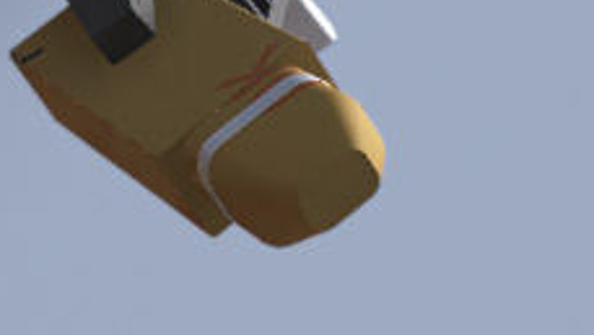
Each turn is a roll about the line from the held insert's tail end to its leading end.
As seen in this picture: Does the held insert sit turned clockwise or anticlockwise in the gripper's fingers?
clockwise
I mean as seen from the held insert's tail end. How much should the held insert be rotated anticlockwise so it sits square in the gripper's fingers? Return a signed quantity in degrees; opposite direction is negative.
-5
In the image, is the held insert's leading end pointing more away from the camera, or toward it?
toward
